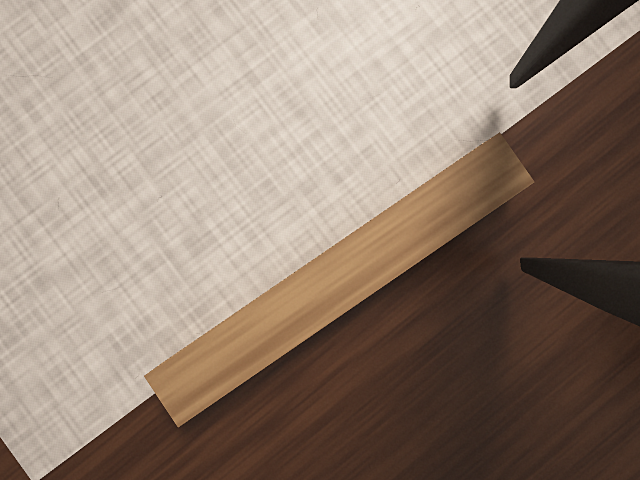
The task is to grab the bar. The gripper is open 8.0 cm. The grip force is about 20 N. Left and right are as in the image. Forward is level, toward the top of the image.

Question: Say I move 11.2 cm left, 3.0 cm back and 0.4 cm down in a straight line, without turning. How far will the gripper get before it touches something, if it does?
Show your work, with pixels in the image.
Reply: Path of the gripper's tip: (518, 172) to (282, 236)
Height above the table: 1.3 cm to 0.9 cm
After 8.0 cm, a finger hits the bar at (355, 305).
Answer: About 8.0 cm
